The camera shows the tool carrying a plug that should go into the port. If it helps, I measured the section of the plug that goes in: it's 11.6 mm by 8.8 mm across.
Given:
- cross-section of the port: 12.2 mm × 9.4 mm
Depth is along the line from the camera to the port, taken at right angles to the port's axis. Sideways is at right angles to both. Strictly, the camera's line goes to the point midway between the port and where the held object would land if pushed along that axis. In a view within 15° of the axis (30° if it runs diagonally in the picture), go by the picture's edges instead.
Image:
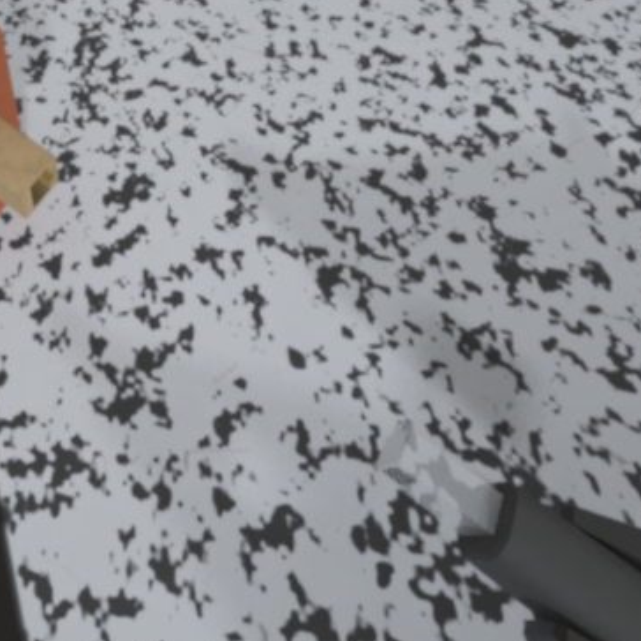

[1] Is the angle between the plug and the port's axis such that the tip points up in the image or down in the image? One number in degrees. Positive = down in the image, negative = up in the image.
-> -0.2

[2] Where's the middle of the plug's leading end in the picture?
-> (391, 449)

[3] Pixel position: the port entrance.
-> (40, 188)

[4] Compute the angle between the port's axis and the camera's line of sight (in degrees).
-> 70.7

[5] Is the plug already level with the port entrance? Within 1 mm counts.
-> No

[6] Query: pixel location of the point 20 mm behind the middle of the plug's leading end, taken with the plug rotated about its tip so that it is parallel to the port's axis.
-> (516, 541)

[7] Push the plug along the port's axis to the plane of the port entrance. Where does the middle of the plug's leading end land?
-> (40, 188)
